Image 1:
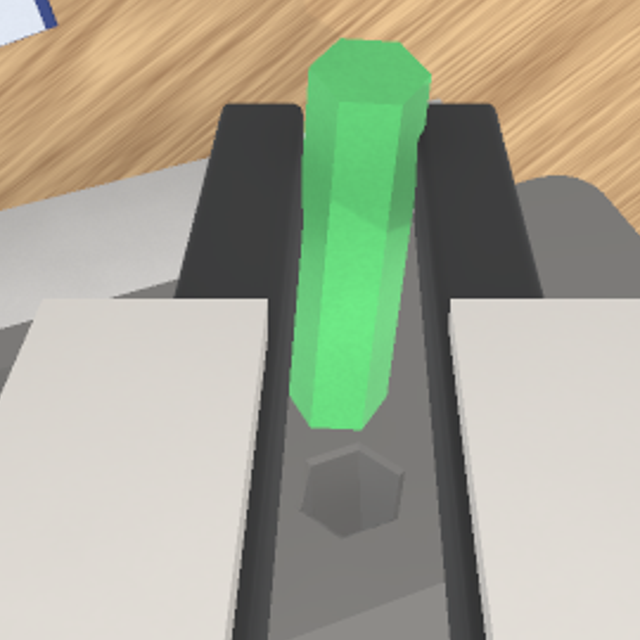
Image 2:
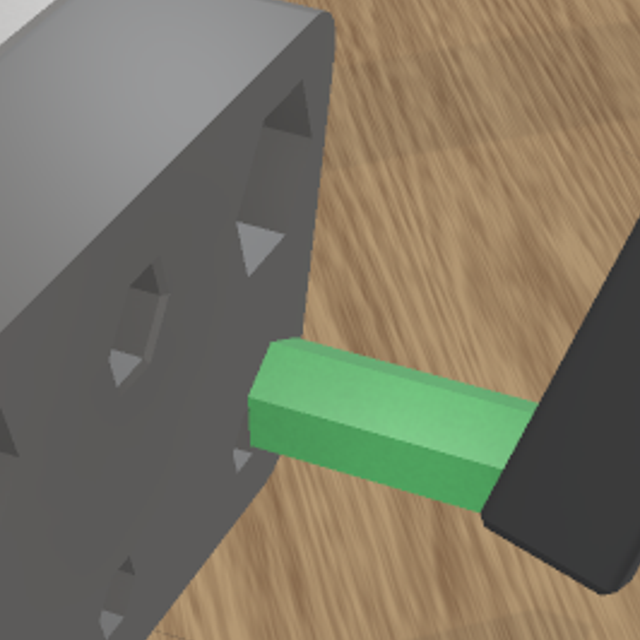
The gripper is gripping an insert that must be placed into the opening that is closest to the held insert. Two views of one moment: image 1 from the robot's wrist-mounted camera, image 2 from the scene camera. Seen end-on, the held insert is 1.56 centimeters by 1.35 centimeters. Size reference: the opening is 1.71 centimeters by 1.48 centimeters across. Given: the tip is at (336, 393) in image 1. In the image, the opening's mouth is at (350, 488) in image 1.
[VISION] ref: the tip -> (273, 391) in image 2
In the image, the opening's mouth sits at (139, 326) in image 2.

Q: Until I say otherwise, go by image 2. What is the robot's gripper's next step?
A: Tilt the insert's back end 6 degrees away from the viewer, pivoting on its tip. Turn it 22 degrees anticlockwise, as seen from its back end. Shift the insert 3.2 mm toward the top of the picture and 2.3 mm toward the viewer. Then push it straight in.
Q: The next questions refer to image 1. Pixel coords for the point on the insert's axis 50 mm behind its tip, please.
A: (362, 146)
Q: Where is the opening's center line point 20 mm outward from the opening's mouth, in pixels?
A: (347, 405)
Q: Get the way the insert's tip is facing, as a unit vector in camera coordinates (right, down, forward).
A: [-0.08, 0.79, 0.61]
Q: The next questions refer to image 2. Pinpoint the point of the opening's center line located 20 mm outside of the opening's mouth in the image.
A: (285, 368)
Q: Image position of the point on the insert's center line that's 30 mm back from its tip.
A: (495, 454)
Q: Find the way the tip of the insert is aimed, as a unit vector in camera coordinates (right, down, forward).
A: [-0.84, -0.23, 0.49]
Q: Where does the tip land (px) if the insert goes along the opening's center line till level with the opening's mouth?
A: (138, 351)
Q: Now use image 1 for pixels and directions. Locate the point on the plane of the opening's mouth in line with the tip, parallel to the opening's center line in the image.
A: (340, 470)
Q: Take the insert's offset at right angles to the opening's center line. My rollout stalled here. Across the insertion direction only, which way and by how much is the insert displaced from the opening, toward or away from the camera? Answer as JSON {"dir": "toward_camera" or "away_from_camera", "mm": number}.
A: {"dir": "away_from_camera", "mm": 3.6}
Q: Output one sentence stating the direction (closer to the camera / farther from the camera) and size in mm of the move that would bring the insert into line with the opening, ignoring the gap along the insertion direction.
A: Move it 3.6 mm closer to the camera.
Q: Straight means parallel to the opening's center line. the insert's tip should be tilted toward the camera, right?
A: yes
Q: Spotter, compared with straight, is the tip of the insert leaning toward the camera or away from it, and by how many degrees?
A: Away from the camera, 2°
